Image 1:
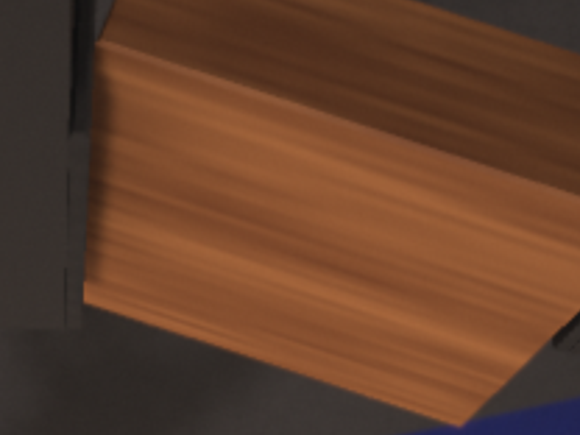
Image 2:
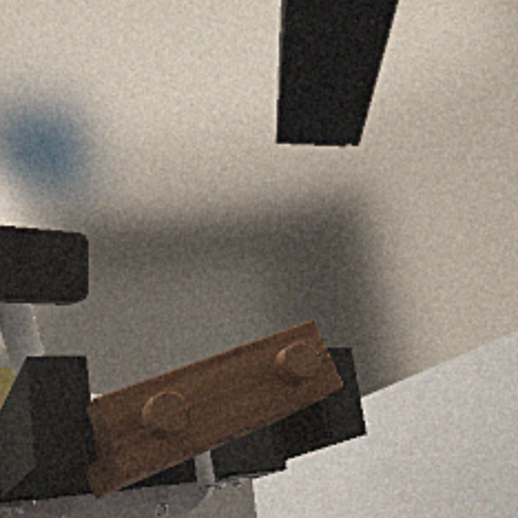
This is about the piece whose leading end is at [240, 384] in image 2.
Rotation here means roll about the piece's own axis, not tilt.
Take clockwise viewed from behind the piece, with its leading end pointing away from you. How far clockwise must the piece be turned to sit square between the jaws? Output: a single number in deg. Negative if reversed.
-16
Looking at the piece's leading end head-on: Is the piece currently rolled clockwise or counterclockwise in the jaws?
counterclockwise
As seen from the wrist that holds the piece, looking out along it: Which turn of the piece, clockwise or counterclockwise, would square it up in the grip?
counterclockwise
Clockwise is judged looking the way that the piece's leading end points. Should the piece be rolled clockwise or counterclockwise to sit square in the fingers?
counterclockwise
